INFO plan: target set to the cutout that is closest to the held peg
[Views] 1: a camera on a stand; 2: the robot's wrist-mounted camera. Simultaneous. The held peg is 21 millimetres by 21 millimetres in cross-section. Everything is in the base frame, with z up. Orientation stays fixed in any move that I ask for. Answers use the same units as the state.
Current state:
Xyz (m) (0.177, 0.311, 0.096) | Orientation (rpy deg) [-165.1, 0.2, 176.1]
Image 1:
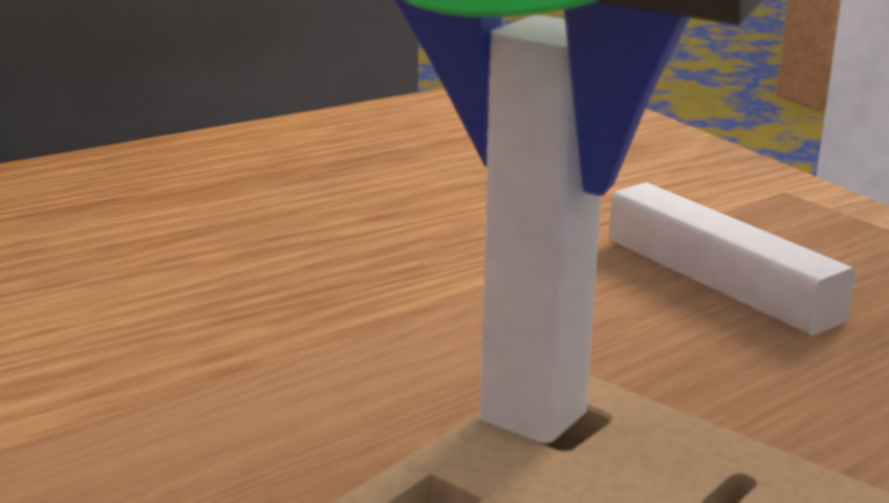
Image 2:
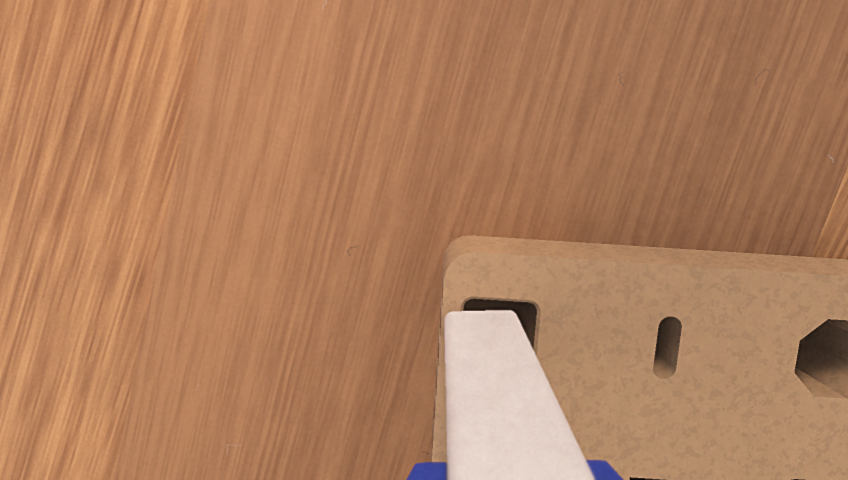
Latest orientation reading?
[-165.1, 0.2, 176.1]
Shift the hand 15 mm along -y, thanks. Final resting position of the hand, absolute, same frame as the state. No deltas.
(0.177, 0.296, 0.096)
